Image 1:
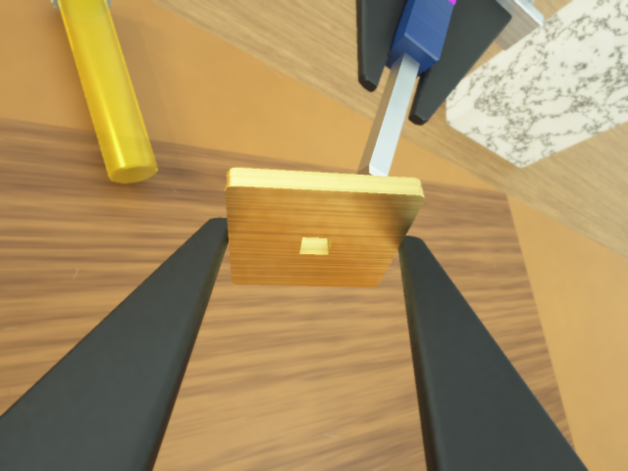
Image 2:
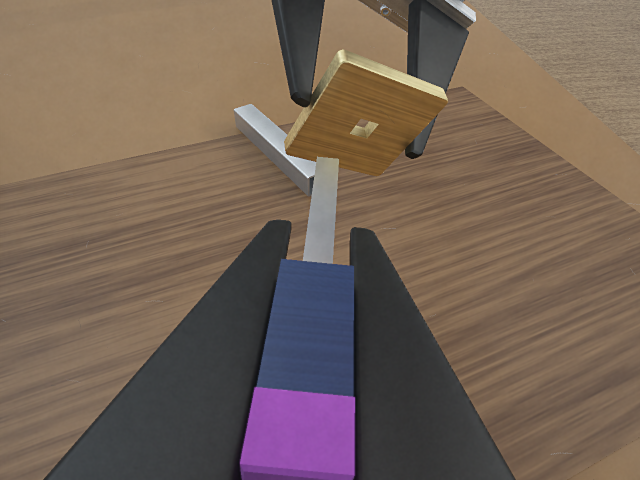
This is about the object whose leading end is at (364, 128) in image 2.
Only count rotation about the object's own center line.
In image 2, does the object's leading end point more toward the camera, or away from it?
Toward
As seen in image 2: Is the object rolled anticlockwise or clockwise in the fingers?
Anticlockwise
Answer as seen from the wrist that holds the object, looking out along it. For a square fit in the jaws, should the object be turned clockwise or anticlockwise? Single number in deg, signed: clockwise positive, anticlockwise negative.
-4
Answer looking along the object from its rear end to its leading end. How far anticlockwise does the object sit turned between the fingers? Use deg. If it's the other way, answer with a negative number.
-4
